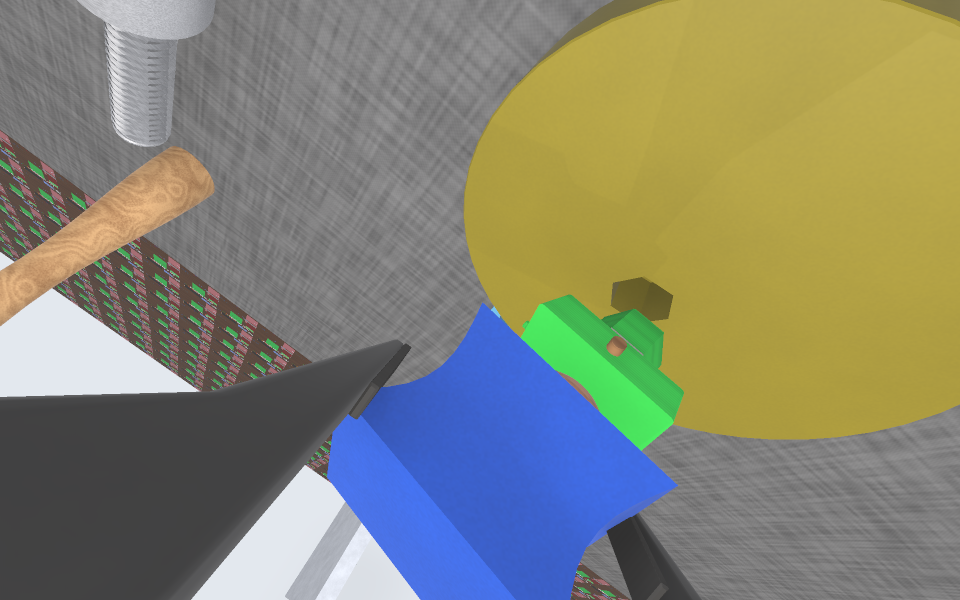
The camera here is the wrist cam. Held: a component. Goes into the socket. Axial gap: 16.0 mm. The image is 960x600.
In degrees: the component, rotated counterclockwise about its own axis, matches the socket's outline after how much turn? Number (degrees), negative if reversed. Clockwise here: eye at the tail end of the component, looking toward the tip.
-9
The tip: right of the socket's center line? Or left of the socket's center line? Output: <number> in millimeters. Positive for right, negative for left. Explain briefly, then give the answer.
Tip at (634, 338), socket at (640, 300)
Gap along the axis ≈ 16.0 mm
Pushed straight in, it lands at (647, 298)
Its miss has a component of 5.6 px right
Scale that way ≈ 3.65 px/mm
Offset = 5.6 / 3.65 = 1.5 mm
Answer: 1.5
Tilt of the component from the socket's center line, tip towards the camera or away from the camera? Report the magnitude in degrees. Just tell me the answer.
away, 13 degrees
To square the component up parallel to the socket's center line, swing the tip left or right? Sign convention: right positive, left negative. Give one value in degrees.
-17
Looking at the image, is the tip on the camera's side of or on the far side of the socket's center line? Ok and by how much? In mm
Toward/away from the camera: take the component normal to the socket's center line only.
camera's side, 1.8 mm
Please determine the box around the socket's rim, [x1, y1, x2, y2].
[610, 277, 672, 322]
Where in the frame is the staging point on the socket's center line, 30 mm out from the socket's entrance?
(613, 381)
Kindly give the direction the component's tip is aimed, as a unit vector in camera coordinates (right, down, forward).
[0.67, -0.40, 0.63]
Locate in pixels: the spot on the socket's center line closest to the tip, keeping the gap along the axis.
(627, 340)
